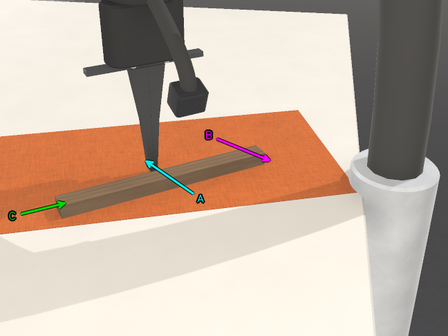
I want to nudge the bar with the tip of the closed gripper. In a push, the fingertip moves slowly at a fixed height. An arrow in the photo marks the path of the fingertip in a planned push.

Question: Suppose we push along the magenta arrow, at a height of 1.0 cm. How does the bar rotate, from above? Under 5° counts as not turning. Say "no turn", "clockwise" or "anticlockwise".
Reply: clockwise
